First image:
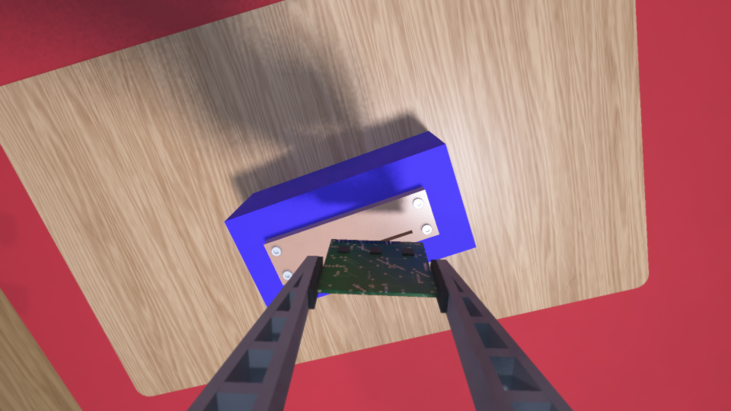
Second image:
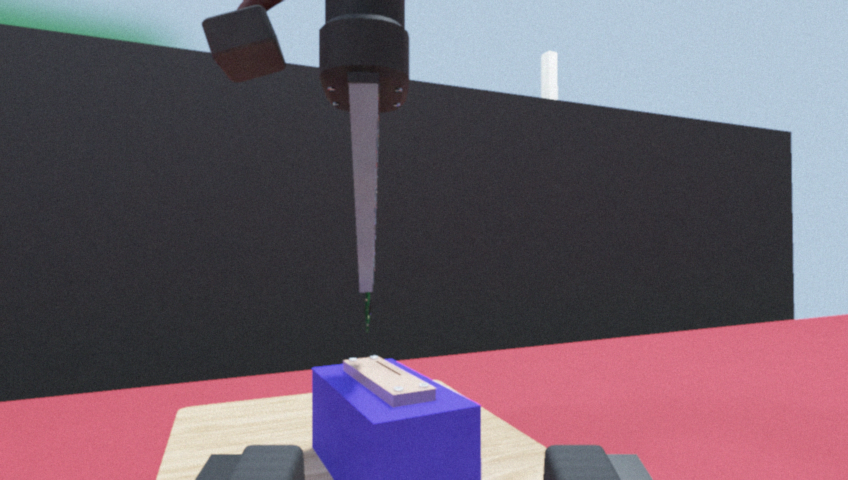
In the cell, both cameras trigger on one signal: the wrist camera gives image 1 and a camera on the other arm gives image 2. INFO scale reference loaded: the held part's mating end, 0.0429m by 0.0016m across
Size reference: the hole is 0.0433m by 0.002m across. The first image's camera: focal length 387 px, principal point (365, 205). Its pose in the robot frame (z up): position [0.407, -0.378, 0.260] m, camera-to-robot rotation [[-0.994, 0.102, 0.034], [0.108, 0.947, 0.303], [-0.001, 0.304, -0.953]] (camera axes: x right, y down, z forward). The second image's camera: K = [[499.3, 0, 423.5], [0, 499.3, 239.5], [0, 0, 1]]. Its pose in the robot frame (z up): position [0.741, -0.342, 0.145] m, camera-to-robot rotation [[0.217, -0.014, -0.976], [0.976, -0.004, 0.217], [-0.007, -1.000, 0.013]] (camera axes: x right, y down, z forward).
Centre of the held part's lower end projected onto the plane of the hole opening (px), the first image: (375, 221)
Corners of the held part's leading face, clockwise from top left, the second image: (367, 320), (370, 320), (368, 332), (365, 332)
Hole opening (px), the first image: (374, 243)
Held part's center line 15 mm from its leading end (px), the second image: (367, 303)
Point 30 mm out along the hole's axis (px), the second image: (387, 322)
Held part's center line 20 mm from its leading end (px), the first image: (376, 260)
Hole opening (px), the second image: (387, 367)
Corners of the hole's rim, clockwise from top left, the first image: (337, 254), (411, 229), (412, 233), (338, 257)
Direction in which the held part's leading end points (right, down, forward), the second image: [0.01, 1.00, 0.01]
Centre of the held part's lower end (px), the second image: (368, 326)
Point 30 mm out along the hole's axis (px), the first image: (376, 269)
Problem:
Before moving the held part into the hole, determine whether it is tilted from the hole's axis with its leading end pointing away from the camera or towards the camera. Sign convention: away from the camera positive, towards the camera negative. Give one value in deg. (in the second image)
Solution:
1
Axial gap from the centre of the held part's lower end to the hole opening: 27.7 mm
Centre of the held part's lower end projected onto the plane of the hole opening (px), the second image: (368, 368)
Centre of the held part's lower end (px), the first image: (376, 242)
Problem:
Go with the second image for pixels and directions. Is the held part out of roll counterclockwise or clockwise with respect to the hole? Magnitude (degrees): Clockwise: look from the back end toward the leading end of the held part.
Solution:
21 degrees clockwise
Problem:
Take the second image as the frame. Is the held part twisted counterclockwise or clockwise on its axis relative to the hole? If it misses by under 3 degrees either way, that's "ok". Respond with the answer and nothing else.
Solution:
Clockwise
